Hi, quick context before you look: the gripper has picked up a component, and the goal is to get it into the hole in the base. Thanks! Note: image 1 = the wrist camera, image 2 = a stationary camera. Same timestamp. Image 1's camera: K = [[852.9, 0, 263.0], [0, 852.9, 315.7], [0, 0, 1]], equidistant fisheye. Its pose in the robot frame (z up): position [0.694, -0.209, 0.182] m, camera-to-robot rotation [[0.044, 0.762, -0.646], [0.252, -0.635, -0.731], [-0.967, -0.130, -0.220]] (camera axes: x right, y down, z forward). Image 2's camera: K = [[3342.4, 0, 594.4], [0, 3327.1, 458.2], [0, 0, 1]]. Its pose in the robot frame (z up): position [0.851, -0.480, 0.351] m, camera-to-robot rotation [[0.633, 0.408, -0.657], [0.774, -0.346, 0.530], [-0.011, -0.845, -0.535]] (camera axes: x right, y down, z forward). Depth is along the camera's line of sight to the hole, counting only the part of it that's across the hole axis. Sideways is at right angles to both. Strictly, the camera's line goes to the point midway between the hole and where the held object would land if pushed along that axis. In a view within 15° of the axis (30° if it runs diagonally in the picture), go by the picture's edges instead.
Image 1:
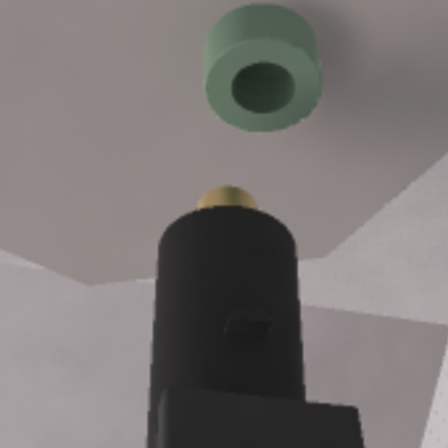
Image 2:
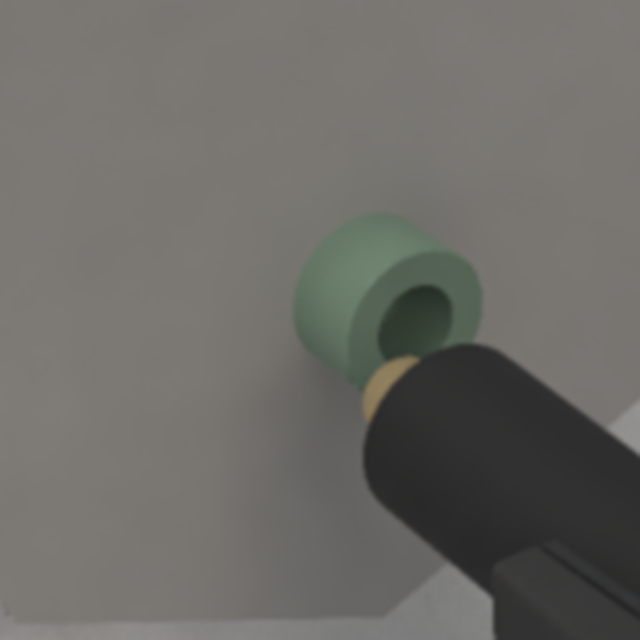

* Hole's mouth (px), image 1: (263, 88)
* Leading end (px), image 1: (227, 205)
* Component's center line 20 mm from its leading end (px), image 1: (227, 304)
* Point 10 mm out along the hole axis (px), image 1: (265, 126)
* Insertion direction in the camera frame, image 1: [-0.03, -0.79, 0.62]
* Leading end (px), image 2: (397, 393)
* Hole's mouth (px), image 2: (415, 326)
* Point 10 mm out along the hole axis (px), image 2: (465, 361)
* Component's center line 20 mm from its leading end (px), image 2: (496, 472)
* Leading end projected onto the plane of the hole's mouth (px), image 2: (320, 337)
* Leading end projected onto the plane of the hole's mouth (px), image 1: (227, 143)
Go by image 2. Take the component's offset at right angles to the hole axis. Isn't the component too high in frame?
No
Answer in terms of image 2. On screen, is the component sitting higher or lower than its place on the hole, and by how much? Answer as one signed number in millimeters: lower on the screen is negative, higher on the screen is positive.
-7 mm
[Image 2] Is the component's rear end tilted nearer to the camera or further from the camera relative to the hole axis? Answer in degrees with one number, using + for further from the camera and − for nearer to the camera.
-1
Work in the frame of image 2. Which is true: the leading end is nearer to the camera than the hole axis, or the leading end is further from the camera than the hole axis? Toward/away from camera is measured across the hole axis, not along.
Nearer
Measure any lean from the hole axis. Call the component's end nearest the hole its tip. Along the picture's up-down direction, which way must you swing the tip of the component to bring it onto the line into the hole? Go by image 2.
Downward
